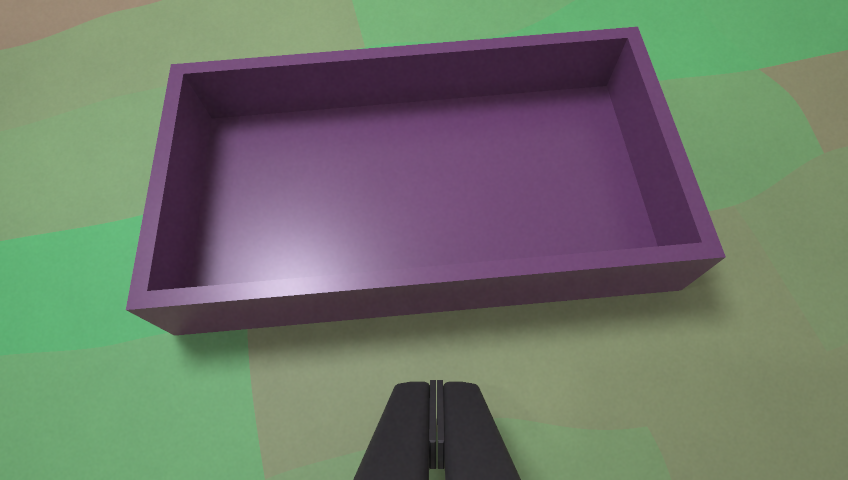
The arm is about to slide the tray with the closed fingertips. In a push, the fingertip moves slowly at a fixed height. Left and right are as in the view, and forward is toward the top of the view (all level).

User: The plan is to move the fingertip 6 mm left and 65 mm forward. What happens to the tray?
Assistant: It slides along with almost no turn.
